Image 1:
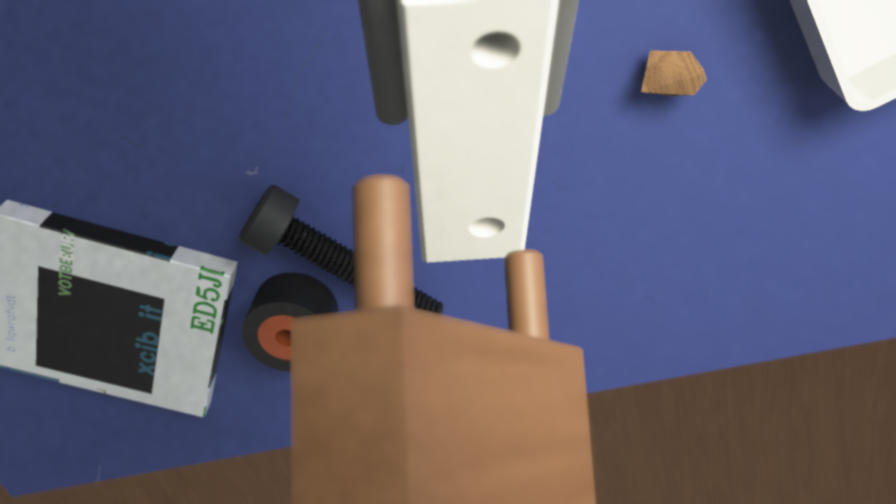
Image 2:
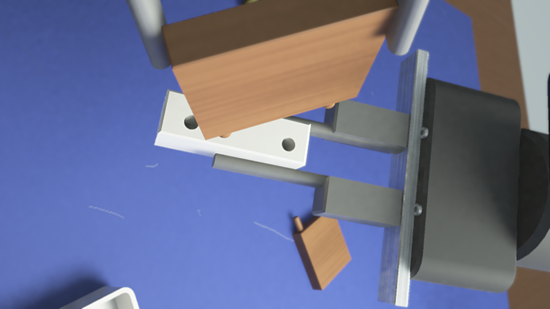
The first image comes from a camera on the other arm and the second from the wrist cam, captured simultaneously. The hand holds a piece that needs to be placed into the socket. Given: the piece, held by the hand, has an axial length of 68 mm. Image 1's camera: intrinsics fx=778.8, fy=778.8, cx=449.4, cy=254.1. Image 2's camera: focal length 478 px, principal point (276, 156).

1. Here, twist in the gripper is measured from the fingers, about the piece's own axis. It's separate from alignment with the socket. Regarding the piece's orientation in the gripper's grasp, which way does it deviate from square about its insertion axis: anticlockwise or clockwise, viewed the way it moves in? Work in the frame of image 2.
Anticlockwise
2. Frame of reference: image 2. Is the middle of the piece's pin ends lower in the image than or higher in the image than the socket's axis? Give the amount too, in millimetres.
Higher, 3.3 mm
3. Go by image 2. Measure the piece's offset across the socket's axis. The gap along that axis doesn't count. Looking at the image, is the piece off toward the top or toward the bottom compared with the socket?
It's off toward the top of the image.
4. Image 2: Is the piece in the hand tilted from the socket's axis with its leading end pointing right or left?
Right
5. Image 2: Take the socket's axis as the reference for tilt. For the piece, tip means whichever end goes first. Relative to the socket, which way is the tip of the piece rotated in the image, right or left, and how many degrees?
Right, 17 degrees
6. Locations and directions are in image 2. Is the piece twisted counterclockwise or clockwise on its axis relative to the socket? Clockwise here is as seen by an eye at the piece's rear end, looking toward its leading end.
Counterclockwise
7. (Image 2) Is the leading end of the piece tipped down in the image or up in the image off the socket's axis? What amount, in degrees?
Down, 4°
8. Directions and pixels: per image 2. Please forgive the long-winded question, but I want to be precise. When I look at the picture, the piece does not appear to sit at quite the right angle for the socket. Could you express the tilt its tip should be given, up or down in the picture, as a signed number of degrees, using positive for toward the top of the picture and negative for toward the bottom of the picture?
+4°
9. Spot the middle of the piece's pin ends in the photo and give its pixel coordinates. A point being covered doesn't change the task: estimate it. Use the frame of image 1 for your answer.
(465, 223)
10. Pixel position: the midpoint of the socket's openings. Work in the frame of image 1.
(490, 152)
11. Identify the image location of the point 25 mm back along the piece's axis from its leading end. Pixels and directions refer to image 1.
(477, 447)
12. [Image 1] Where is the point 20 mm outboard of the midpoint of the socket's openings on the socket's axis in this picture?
(505, 284)
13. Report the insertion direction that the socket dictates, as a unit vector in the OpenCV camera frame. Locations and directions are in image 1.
[-0.07, -0.87, 0.49]
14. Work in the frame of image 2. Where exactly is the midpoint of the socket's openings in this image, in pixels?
(241, 133)
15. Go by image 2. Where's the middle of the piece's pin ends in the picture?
(276, 116)
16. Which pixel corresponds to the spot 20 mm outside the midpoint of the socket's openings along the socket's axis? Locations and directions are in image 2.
(255, 121)
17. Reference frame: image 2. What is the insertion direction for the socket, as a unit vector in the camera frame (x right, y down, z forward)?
[-0.30, 0.17, 0.94]
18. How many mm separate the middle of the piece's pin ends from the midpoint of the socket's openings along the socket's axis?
16.1 mm
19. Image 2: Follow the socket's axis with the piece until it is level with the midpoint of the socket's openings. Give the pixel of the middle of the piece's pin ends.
(264, 127)
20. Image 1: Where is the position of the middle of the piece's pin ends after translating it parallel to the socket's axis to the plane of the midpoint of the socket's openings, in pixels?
(455, 114)
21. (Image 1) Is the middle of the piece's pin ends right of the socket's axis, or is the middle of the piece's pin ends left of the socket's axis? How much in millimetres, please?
Left, 4.0 mm
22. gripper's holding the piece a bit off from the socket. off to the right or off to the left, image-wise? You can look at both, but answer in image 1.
to the left
